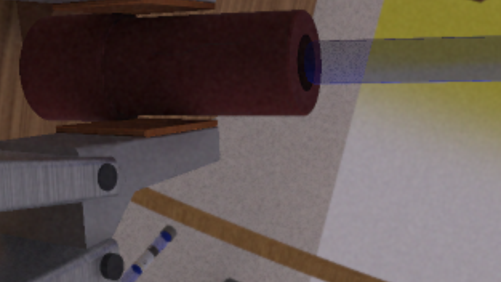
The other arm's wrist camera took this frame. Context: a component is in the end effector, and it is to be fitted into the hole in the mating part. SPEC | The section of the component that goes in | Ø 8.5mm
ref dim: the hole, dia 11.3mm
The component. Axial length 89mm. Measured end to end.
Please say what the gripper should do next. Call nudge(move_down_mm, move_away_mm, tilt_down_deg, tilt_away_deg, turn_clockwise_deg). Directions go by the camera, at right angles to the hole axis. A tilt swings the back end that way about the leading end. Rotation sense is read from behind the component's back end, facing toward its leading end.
nudge(0.0, 0.0, 0, 0, 0)
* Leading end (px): (310, 62)
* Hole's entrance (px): (306, 62)
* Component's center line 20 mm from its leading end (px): (411, 60)
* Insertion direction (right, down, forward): [-0.98, 0.02, 0.18]
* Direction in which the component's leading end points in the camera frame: [-0.98, 0.02, 0.18]
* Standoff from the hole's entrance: 0.8 mm
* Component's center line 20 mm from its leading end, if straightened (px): (411, 60)
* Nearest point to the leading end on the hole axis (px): (310, 62)
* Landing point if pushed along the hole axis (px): (306, 62)
